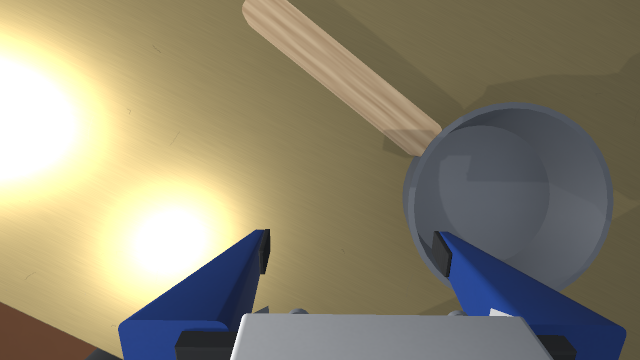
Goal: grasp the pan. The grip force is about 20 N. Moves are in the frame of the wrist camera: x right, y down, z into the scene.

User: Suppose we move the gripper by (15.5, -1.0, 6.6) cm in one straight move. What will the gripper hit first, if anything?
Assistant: Nothing

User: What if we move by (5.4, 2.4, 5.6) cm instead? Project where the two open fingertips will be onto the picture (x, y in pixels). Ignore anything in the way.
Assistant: (385, 268) and (503, 270)

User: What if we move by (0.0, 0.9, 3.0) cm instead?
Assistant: (278, 247) and (413, 249)

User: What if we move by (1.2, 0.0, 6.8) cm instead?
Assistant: (307, 221) and (419, 222)

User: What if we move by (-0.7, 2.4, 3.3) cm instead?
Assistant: (265, 279) and (398, 280)

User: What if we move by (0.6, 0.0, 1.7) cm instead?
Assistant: (290, 233) and (435, 235)

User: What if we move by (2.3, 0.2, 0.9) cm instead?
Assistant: (330, 240) and (482, 242)

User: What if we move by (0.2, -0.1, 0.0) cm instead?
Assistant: (275, 236) and (437, 238)

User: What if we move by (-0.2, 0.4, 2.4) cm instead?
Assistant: (272, 240) and (411, 242)
